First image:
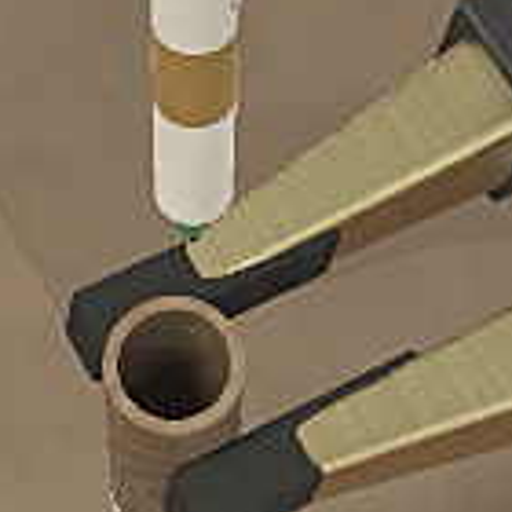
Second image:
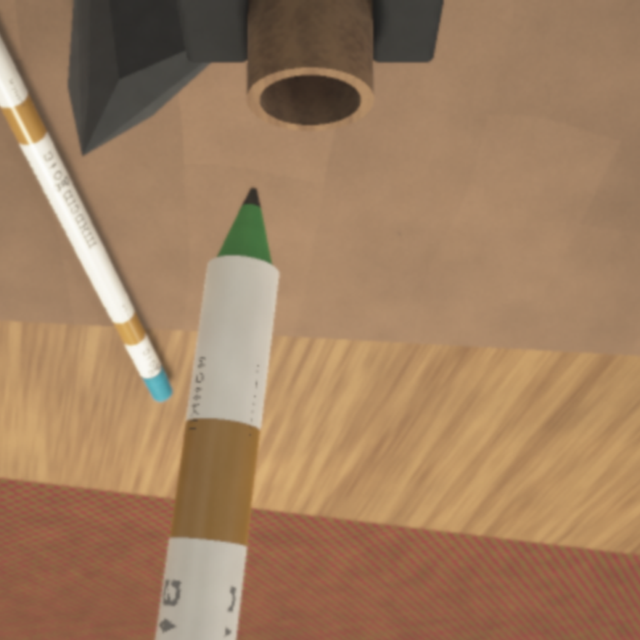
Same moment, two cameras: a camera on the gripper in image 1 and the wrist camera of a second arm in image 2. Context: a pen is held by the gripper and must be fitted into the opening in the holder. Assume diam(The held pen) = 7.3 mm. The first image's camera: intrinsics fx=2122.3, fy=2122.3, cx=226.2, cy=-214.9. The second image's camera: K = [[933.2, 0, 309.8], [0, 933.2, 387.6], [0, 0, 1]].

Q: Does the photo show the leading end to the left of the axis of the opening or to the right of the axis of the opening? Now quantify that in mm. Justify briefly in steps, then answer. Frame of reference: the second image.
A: Leading end at (253, 189), opening at (310, 101)
Gap along the axis ≈ 12.8 mm
Pushed straight in, it lands at (255, 76)
Its miss has a component of 55.3 px to the left
Scale that way ≈ 9.17 px/mm
Offset = 55.3 / 9.17 = 6.0 mm
Final answer: Left, 6.0 mm
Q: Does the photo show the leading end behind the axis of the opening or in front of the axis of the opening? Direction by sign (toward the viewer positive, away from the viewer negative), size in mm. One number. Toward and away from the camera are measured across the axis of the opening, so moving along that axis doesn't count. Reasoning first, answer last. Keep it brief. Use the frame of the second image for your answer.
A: The second image: leading end at (253, 189), opening at (310, 101)
The first image: leading end at (193, 239), opening at (174, 363)
Let g be the gap along the axis, d the offset away from the second image's camera, and s the offset to the right in the second image
s ≈ -6.0 mm
In the second image it looks 8.7 mm out along the axis: 0.88 g + 0.47 d + 0.01 s = 8.7
In the first image it looks 1.8 mm across the axis (right is positive): -0.88 d + 0.47 s = 1.8
Solving: g = 12.8 mm, d = -5.2 mm
Final answer: 5.2
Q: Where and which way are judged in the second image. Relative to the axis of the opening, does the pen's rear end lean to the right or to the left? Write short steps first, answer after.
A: Leading end at (253, 189)
30 mm back along its center line: (216, 474)
If it were straight, that would be at (250, 478)
The difference has a component of 32.4 px to the left
At about 10.38 px/mm, that's 32.4 / 10.38 = 3.1 mm
Its rear end leans asin(3.1 / 30) = 6° that way, so its leading end points to the right
Final answer: Left
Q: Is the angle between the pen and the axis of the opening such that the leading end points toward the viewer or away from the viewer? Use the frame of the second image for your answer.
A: Away
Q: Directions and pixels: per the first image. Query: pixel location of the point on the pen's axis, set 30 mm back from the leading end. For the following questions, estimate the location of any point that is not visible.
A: (194, 62)
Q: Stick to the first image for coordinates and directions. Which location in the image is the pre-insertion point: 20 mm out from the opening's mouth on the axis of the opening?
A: (174, 286)
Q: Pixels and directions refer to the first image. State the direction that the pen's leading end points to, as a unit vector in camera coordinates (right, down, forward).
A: [-0.02, 0.67, 0.74]
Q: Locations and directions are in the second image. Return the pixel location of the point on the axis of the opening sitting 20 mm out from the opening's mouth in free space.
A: (310, 272)
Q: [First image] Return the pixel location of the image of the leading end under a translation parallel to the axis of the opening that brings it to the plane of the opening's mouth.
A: (192, 290)
